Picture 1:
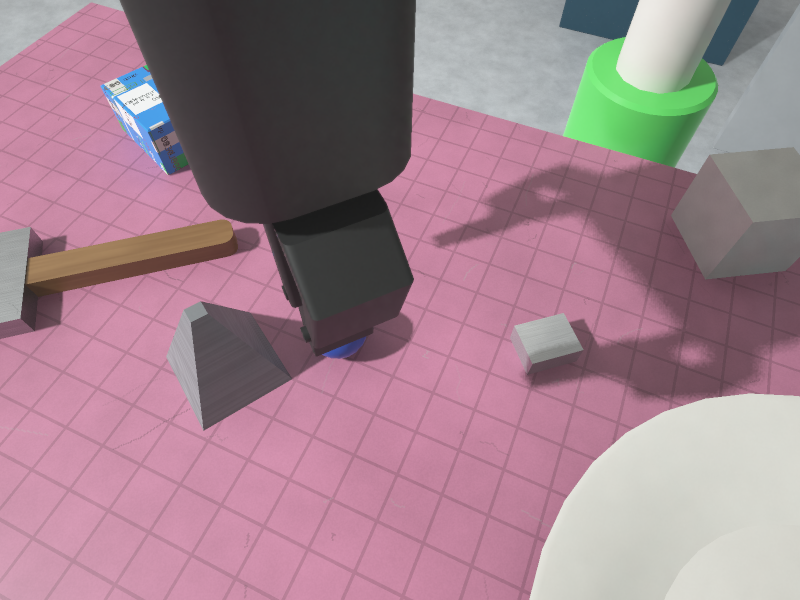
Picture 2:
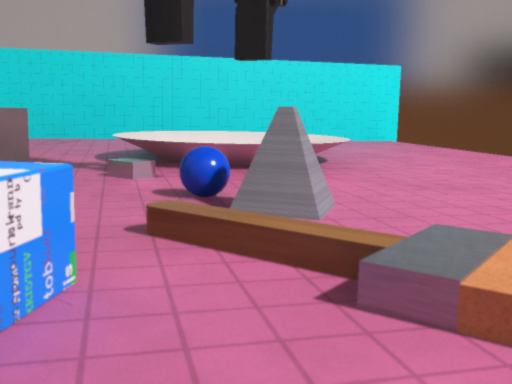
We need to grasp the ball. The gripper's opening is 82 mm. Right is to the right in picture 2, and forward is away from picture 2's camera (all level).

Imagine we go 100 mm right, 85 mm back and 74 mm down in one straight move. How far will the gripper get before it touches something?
About 142 mm
